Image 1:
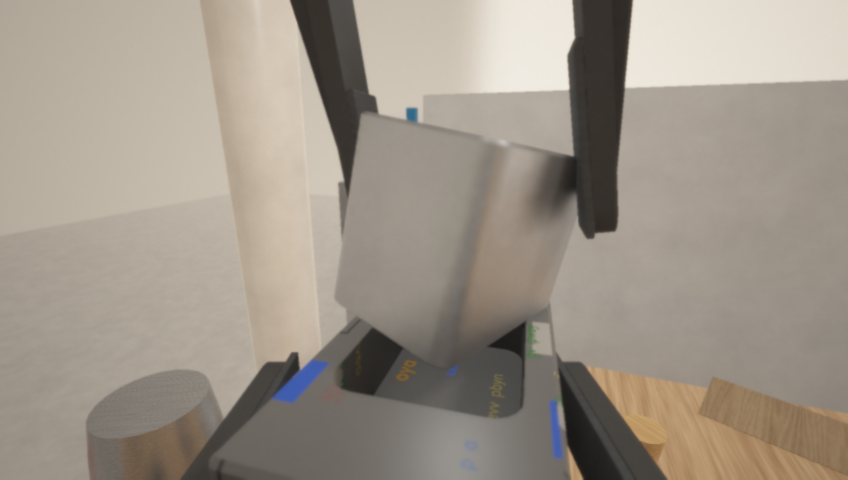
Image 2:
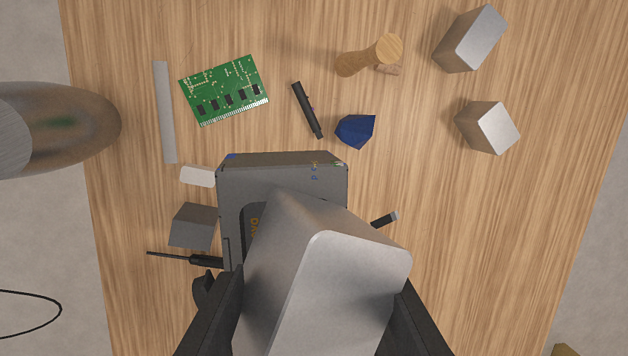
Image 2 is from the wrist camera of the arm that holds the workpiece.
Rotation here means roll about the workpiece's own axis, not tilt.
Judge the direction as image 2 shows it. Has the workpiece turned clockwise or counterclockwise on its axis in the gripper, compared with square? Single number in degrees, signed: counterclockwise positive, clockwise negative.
-23.3

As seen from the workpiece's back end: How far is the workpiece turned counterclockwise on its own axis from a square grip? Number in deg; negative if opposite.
-23.3

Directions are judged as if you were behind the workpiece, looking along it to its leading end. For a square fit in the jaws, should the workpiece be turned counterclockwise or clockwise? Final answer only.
Counterclockwise
